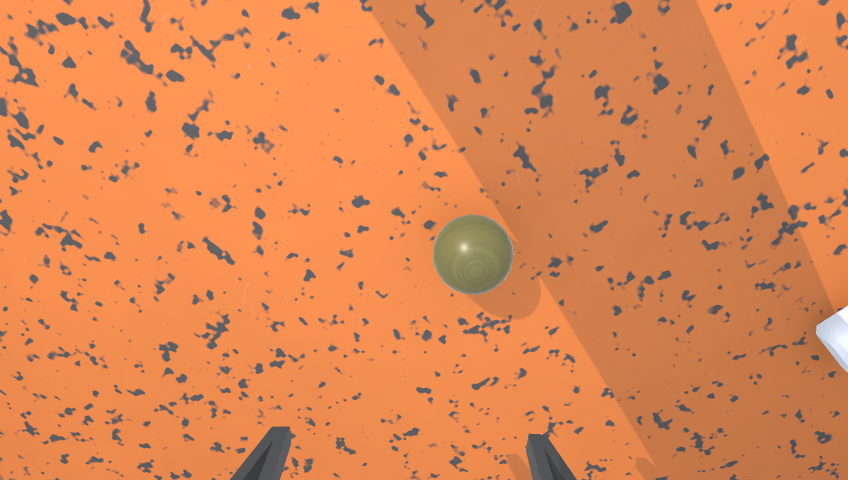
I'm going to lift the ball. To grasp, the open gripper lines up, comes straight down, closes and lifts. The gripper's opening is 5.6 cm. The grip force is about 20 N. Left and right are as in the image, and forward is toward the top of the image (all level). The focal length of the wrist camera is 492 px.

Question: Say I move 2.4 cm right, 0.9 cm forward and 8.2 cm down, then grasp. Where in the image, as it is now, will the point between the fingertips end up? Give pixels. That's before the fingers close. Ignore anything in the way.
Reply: (477, 259)

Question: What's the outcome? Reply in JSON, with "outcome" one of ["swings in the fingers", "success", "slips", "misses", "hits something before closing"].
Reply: {"outcome": "success"}

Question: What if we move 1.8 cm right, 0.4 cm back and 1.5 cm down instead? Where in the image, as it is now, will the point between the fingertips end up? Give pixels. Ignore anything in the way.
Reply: (476, 406)
